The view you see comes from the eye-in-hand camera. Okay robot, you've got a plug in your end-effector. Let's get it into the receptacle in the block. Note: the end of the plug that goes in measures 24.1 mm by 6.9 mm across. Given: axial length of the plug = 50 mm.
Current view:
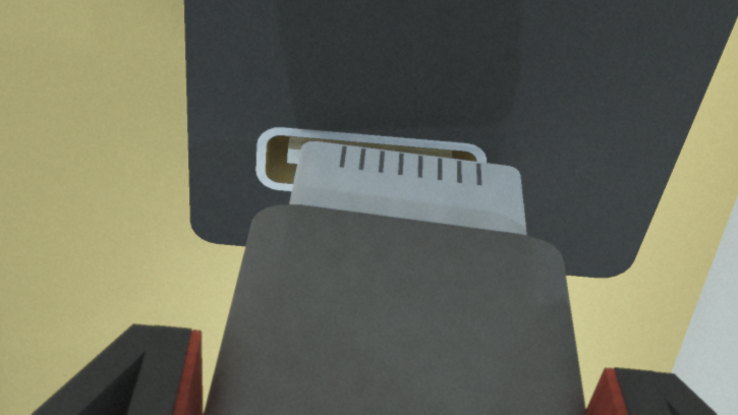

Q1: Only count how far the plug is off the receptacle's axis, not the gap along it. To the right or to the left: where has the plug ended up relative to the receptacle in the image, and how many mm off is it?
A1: To the right, 4.2 mm
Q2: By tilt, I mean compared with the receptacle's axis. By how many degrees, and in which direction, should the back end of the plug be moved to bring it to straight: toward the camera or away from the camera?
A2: 4°, toward the camera
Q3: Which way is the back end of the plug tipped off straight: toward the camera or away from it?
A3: The back end is tipped away from the camera.
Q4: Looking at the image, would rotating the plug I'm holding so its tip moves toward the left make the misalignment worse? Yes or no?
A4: No
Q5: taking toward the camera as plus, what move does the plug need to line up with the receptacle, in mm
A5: -1.5 mm
